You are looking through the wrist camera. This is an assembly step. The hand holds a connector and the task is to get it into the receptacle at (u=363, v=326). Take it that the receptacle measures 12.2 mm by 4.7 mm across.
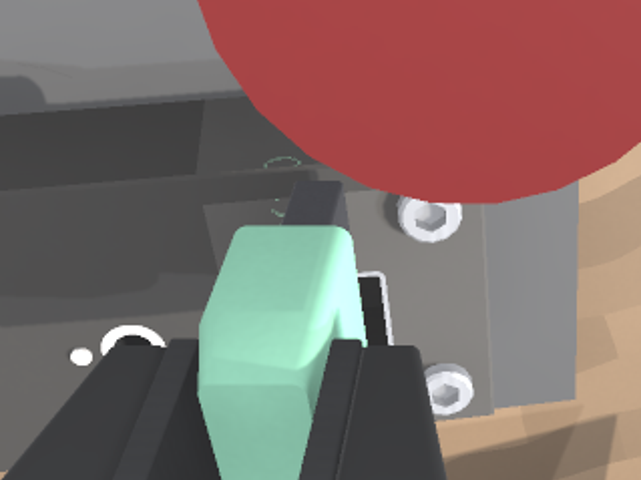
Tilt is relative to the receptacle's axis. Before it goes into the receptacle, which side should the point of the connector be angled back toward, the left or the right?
It should be angled back toward the left.
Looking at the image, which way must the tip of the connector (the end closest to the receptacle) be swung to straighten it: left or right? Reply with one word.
left
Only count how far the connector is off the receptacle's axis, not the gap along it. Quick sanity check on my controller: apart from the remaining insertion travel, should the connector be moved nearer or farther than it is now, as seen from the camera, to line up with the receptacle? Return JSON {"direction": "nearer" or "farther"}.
{"direction": "farther"}
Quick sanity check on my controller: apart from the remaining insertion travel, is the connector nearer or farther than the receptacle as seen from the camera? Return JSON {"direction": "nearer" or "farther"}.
{"direction": "nearer"}
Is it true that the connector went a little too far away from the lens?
No
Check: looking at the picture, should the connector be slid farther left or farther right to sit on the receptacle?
Farther right
